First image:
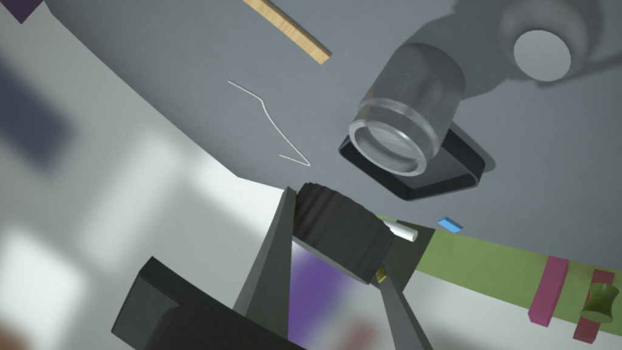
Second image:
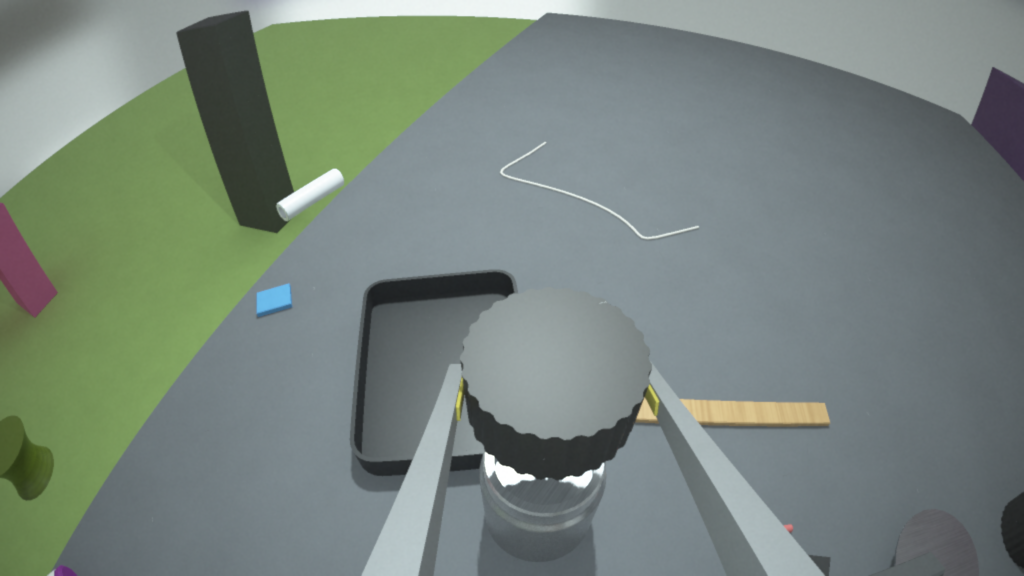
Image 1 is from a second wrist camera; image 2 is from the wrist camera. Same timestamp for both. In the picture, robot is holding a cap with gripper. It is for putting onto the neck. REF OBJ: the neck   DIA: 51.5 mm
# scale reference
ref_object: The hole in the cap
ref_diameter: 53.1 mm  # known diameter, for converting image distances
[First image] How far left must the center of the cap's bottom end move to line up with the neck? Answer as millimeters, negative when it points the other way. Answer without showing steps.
0

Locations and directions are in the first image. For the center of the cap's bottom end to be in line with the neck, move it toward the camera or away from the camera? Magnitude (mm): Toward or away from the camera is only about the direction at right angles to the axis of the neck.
1 mm away

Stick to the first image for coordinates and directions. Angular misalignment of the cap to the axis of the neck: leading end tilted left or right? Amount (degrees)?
0°

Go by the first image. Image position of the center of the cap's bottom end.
(348, 213)

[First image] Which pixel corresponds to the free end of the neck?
(385, 150)

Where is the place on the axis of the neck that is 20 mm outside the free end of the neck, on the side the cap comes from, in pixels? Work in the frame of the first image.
(369, 178)

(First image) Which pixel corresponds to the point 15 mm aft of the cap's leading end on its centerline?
(333, 237)

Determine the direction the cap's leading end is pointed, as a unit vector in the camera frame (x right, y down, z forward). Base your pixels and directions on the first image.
[0.54, -0.80, 0.26]

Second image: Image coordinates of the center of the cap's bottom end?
(551, 403)

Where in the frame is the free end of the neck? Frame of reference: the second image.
(544, 458)

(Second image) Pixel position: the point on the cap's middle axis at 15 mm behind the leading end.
(554, 378)

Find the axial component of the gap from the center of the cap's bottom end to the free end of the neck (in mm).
44

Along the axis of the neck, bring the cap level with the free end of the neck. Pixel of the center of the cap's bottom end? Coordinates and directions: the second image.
(545, 459)

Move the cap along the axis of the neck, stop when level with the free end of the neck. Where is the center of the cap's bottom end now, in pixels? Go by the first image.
(385, 150)
